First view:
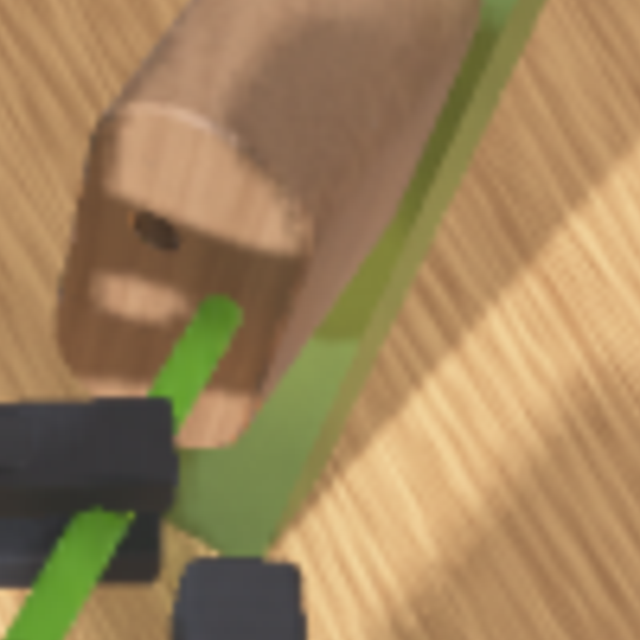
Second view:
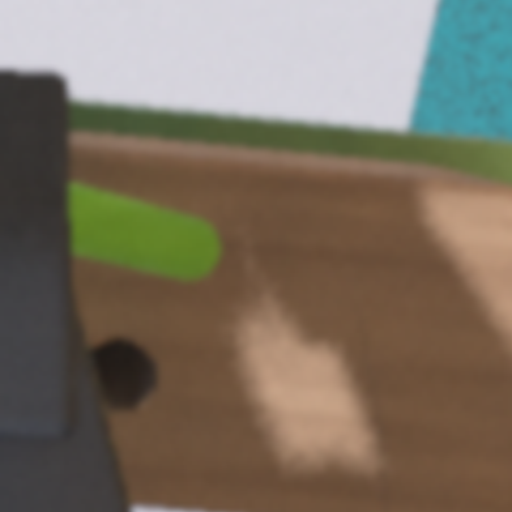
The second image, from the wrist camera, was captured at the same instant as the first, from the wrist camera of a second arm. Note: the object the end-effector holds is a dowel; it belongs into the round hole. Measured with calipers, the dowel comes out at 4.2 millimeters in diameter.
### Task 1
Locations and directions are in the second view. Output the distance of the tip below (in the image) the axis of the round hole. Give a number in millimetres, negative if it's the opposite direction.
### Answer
-9
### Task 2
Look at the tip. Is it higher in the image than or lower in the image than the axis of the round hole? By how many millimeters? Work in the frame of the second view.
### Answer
Higher, 9 mm
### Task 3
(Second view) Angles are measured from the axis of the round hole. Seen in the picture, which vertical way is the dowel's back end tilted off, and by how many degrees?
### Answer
Up, 10.3°
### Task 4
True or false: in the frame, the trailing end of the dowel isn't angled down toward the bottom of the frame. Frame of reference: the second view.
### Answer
True
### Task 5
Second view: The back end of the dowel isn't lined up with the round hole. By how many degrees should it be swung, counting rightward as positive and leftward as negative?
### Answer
+31.4°
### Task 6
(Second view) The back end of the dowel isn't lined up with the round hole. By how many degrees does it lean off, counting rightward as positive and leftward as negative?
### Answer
-31.4°
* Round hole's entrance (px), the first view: x=156, y=231
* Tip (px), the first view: x=218, y=315
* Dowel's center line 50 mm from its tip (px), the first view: x=80, y=557
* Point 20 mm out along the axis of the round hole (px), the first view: x=45, y=381
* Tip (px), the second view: x=190, y=248
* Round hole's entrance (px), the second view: x=117, y=375
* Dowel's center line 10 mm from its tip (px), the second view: x=120, y=230
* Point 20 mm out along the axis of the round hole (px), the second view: x=140, y=420
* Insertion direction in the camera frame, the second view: [0.06, -0.07, 1.00]
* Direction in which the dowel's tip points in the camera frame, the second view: [0.57, 0.13, 0.81]
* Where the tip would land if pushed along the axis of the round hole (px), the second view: x=187, y=246
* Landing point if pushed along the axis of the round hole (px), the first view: x=231, y=298
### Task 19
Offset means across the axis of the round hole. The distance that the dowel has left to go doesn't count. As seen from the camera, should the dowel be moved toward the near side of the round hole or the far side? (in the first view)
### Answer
near
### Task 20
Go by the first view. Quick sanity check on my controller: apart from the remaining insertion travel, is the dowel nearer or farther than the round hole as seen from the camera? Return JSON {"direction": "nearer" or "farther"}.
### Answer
{"direction": "farther"}
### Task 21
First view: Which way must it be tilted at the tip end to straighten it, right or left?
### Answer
right
